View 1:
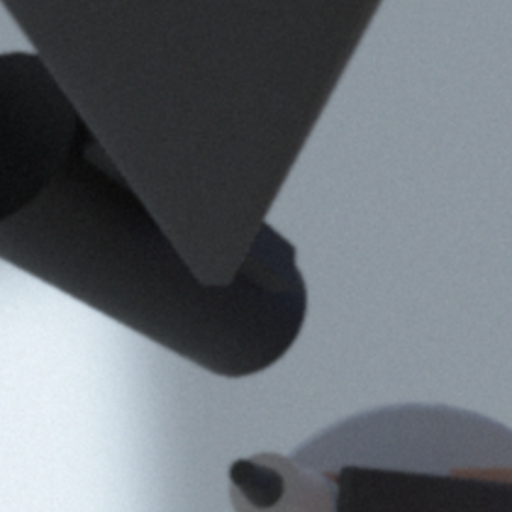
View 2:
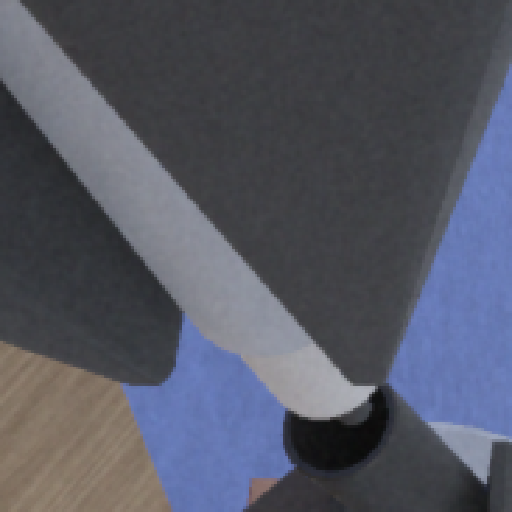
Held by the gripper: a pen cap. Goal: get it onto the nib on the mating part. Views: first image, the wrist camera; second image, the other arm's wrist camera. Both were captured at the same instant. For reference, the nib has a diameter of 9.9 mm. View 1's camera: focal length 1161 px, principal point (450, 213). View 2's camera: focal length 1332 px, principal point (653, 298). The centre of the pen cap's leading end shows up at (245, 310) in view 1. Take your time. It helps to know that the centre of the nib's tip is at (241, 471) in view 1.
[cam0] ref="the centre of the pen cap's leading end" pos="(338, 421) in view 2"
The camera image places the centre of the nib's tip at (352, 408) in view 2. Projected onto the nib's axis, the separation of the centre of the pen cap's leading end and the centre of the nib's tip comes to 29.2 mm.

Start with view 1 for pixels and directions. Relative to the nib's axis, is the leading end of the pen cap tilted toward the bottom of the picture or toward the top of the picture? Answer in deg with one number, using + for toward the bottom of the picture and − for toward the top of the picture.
-0.7
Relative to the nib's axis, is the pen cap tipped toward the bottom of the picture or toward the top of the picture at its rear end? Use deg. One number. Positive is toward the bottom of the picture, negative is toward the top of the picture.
0.7
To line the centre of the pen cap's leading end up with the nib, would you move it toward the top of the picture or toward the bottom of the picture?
Down
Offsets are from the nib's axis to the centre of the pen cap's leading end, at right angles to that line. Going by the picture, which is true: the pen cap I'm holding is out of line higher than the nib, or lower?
higher
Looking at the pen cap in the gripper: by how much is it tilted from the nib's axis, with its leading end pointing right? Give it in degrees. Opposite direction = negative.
9.9
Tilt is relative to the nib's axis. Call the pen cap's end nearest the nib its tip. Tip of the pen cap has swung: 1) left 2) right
2
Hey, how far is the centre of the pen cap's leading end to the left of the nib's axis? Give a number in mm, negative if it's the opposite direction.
-8.3
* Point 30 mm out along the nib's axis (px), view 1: (146, 405)
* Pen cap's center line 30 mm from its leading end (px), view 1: (57, 184)
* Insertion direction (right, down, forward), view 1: [0.12, 0.40, 0.91]
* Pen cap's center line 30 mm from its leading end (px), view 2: (429, 502)
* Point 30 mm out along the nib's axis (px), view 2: (412, 507)
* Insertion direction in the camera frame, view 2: [0.00, -0.42, -0.91]
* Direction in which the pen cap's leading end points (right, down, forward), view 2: [-0.17, -0.42, -0.89]
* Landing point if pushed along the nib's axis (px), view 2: (266, 309)
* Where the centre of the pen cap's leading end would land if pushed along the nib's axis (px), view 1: (315, 392)
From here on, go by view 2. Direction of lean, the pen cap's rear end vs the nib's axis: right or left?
Right
